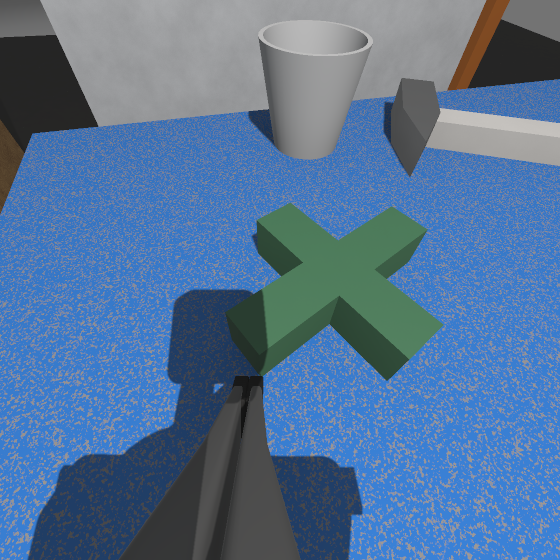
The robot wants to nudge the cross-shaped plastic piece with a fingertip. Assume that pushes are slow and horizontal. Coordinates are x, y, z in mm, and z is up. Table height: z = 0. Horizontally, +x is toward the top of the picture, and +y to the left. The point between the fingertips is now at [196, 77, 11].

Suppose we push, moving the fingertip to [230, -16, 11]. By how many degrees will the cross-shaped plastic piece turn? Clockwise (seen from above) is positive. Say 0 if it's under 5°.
-33

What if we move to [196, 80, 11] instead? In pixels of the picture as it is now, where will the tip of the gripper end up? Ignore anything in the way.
[241, 393]

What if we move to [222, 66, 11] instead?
[273, 338]

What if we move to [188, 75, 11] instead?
[250, 412]

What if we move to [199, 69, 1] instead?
[266, 392]

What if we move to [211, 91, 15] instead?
[219, 358]

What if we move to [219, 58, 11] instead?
[291, 345]
